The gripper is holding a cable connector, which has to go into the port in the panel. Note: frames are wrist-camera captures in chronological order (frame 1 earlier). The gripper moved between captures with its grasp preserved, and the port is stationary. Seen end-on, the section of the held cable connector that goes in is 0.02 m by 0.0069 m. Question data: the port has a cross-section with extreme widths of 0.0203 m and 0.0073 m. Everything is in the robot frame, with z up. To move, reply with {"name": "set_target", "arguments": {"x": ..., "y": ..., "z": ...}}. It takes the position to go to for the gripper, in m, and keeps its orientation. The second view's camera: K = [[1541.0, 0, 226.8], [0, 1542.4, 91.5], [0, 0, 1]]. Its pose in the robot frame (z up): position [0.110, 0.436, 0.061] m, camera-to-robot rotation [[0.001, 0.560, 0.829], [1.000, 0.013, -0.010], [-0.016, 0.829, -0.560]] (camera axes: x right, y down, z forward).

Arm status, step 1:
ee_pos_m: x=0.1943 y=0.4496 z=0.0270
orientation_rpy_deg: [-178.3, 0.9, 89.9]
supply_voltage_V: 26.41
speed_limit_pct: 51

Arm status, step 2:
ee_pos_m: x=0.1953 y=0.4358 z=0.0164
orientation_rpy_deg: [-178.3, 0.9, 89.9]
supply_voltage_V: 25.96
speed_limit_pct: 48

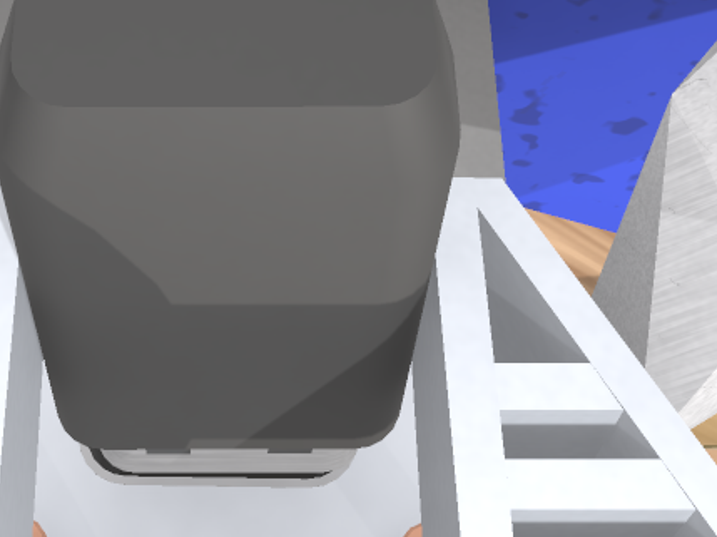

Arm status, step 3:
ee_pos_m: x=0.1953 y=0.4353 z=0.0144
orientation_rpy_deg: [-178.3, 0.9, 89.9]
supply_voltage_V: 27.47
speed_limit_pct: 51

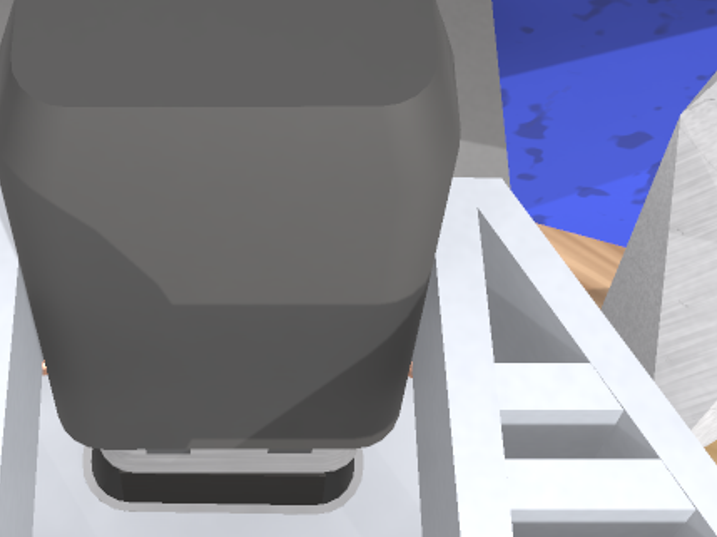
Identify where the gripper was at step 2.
x=0.1953 y=0.4358 z=0.0164
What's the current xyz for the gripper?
x=0.1953 y=0.4353 z=0.0144
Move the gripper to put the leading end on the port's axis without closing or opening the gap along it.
{"name": "set_target", "arguments": {"x": 0.1953, "y": 0.4348, "z": 0.0154}}
